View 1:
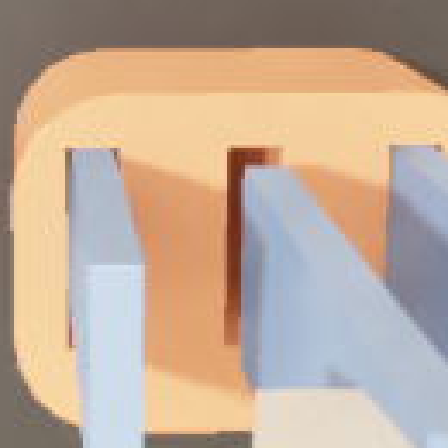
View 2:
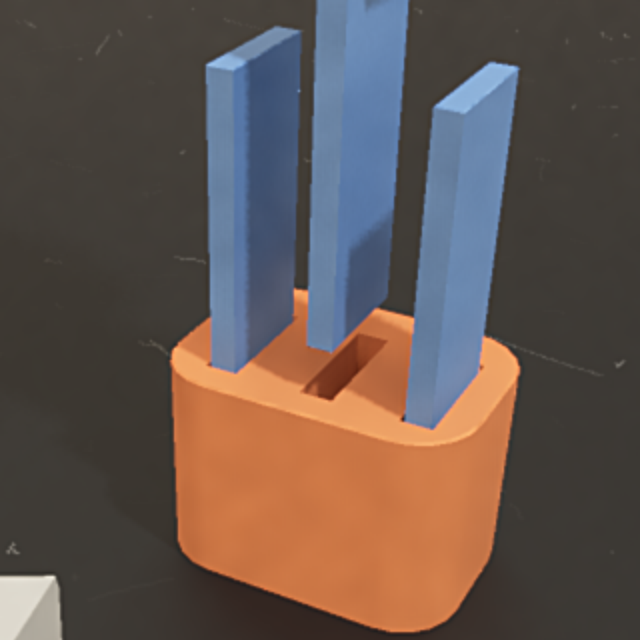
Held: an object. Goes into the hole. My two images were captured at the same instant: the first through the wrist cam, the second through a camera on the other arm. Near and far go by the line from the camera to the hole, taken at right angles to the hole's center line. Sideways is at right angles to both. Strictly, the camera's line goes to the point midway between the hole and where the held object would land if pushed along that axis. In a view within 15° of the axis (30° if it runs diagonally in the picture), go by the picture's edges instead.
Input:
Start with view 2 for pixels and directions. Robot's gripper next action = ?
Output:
It's lined up and straight, so push it straight in.
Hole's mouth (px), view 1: (252, 248)
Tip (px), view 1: (262, 266)
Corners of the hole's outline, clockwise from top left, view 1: (228, 146), (281, 145), (275, 346), (223, 347)
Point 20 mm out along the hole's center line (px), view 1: (280, 298)
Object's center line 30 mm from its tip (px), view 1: (312, 354)
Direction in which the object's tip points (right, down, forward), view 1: [-0.03, -0.29, 0.96]
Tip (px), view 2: (348, 321)
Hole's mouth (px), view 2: (345, 365)
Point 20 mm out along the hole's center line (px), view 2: (352, 249)
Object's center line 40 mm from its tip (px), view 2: (361, 59)
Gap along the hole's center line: 8 mm
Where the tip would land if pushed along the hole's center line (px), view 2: (345, 365)
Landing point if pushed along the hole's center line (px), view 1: (252, 248)
